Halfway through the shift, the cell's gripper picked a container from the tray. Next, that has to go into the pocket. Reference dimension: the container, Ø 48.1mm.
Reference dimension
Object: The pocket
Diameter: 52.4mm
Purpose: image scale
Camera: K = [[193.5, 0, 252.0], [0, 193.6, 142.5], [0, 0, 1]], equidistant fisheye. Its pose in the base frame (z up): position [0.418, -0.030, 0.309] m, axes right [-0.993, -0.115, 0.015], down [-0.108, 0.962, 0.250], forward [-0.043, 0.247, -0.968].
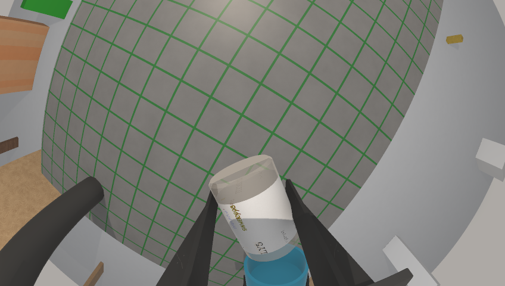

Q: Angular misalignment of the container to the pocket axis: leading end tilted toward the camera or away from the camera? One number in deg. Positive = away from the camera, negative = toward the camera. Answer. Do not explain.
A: 0

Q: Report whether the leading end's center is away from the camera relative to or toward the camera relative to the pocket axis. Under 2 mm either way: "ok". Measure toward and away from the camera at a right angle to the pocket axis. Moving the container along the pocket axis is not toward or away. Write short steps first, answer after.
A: Leading end at [273, 241], pocket at [276, 262]
Gap along the axis ≈ 25.7 mm
Pushed straight in, it lands at [273, 262]
Its miss has a component of 0.2 px away from the camera
Scale that way ≈ 0.78 px/mm
Offset = 0.2 / 0.78 = 0.3 mm
=> ok

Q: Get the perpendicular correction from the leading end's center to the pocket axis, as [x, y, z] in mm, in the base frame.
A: [-2.6, -0.5, 0.6]

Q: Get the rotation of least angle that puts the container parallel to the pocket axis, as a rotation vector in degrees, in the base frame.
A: [-2, 1, -19]

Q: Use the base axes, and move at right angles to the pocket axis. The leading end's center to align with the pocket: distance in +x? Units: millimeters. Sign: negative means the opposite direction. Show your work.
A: Move right ≈ 2.7 mm, along [-0.98, -0.18, 0.11]
Move away from the camera ≈ -0.3 mm, along [-0.12, 0.04, -0.99]
x: 2.7 × -0.98 + -0.3 × -0.12 = -2.6 mm
=> -2.6

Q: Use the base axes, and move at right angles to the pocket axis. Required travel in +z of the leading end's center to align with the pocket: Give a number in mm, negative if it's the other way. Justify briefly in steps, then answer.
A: Move right ≈ 2.7 mm, along [-0.98, -0.18, 0.11]
Move away from the camera ≈ -0.3 mm, along [-0.12, 0.04, -0.99]
z: 2.7 × 0.11 + -0.3 × -0.99 = 0.6 mm
=> 0.6

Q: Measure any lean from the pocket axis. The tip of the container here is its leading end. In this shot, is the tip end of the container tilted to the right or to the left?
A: It's tilted to the right.

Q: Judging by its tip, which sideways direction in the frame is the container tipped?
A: Right
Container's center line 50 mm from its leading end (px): [249, 191]
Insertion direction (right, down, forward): [0.06, 0.98, 0.20]
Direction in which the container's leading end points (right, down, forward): [0.39, 0.91, 0.15]
